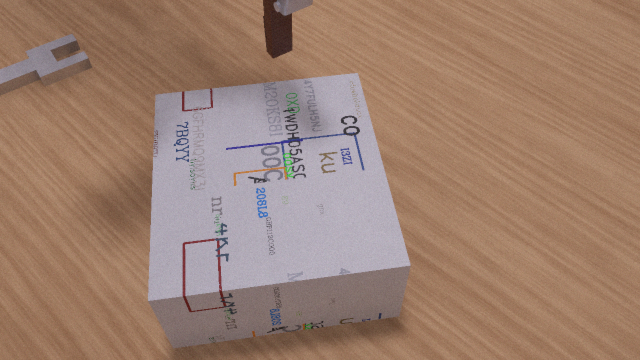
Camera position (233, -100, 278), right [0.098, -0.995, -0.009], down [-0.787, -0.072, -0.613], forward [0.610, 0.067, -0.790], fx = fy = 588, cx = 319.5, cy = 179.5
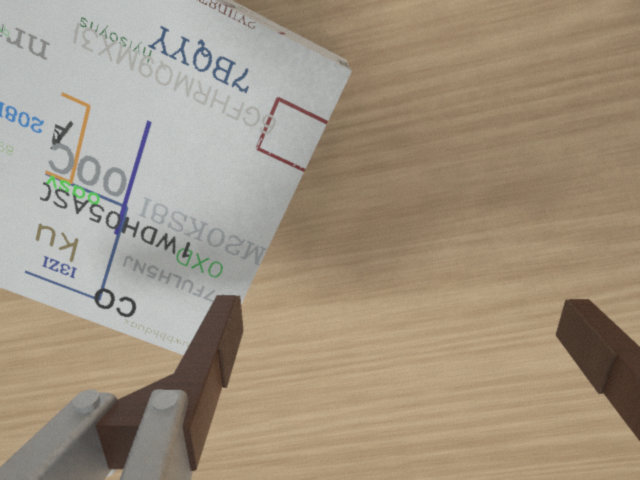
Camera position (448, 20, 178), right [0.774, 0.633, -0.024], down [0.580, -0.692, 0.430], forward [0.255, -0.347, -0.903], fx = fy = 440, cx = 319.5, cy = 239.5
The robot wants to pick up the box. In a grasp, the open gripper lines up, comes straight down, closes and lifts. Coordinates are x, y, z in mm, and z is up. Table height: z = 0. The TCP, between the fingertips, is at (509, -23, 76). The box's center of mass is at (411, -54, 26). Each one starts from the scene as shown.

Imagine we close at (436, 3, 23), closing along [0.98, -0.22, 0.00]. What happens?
It slips out as the fingers close.

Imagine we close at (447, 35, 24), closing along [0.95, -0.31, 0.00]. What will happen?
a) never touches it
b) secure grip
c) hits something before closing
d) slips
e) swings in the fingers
a
